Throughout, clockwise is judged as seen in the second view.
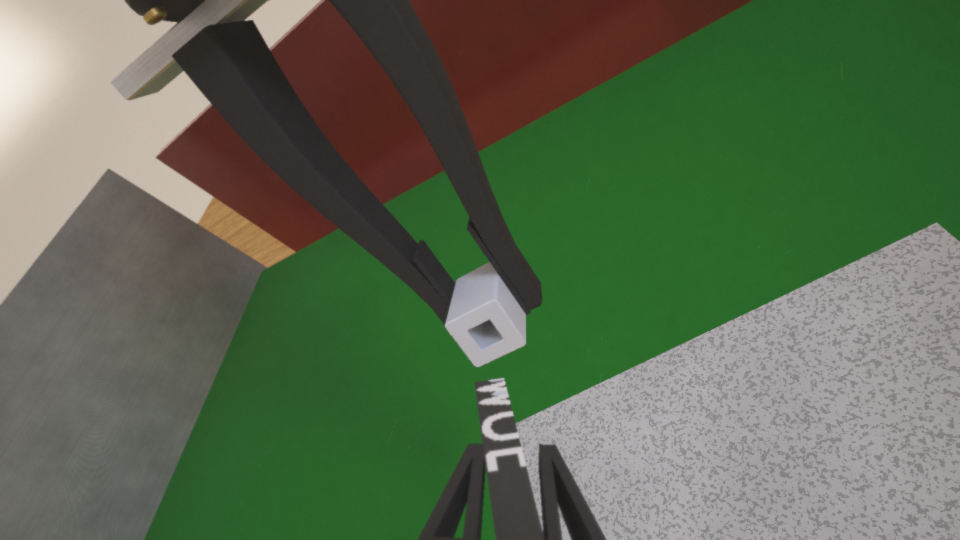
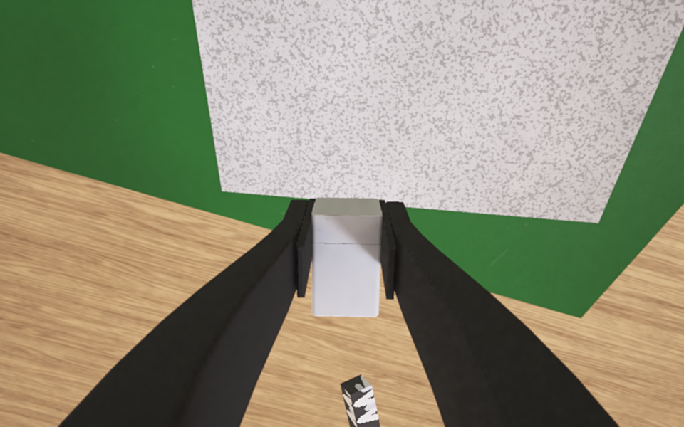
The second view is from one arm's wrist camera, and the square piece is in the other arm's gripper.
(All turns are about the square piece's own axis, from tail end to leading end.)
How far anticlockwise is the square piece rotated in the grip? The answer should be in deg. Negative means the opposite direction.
-5.5
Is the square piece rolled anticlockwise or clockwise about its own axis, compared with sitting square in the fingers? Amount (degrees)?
5.5° clockwise
